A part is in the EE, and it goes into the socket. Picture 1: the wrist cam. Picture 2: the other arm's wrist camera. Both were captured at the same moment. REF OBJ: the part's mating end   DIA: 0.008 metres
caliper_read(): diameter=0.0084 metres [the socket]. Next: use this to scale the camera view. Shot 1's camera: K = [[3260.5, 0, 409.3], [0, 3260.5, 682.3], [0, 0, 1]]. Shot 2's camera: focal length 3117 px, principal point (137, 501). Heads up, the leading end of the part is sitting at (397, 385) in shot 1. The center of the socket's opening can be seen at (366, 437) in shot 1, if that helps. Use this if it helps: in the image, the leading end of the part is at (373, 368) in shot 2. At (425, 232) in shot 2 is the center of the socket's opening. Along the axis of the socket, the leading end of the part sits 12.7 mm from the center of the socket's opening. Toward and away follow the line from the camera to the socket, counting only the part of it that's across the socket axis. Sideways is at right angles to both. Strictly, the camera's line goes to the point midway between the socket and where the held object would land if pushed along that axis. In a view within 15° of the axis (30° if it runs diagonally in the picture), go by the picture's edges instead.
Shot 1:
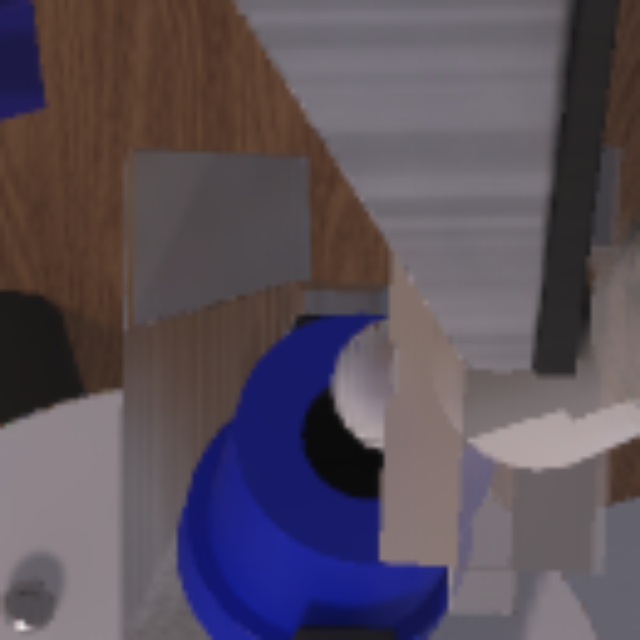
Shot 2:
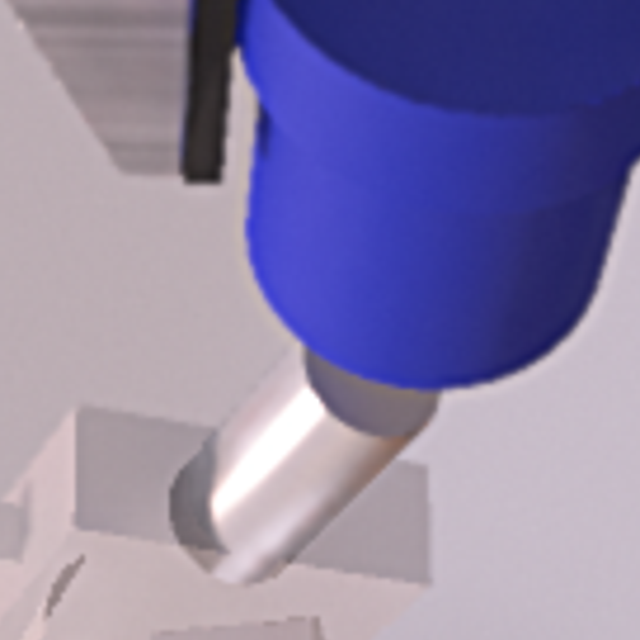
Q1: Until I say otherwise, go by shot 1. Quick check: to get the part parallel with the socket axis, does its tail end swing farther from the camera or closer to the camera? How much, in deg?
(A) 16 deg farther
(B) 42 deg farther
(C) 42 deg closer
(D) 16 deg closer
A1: A
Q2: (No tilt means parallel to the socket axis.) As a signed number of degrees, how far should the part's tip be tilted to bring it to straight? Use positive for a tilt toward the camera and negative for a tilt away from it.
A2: +16°
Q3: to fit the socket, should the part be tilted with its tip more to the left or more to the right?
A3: right
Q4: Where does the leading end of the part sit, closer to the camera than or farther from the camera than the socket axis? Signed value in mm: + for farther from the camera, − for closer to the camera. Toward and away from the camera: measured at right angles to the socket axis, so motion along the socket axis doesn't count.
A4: -1.2
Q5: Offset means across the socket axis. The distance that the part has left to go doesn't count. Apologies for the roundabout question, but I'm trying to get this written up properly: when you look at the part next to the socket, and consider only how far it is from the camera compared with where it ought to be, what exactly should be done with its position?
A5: Move it farther from the camera
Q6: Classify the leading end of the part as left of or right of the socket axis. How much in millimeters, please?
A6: right, 0.5 mm
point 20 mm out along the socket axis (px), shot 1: (416, 319)
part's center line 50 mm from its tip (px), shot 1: (610, 342)
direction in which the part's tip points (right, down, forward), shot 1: [-0.20, -0.05, 0.98]
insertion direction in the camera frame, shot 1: [-0.16, 0.27, 0.95]
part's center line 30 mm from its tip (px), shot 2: (167, 591)
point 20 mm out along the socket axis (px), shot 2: (385, 438)
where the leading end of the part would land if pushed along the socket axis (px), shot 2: (397, 232)
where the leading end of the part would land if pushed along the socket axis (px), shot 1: (366, 456)
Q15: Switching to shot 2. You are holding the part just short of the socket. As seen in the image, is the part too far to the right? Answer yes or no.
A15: No
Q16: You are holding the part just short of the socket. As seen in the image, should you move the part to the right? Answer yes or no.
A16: Yes
